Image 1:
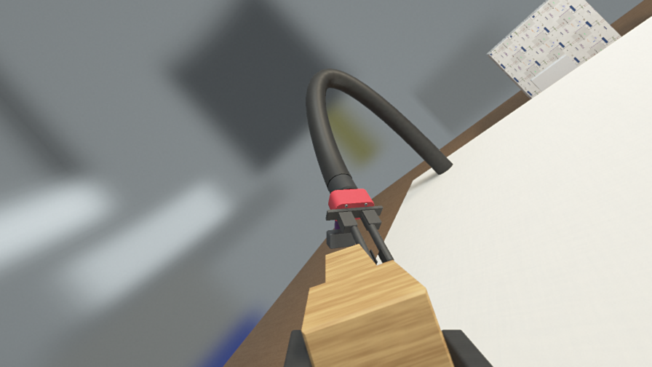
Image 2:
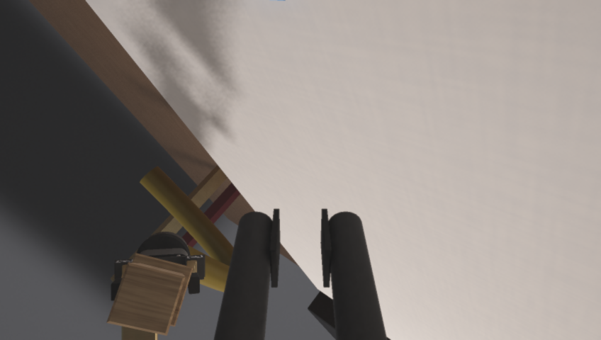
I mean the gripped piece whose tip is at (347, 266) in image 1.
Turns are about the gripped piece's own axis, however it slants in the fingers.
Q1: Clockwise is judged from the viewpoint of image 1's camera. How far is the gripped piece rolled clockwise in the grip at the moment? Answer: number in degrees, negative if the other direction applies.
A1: -18.1
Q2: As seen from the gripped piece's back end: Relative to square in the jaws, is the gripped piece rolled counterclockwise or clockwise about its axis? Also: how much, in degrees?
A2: counterclockwise, 18.1°
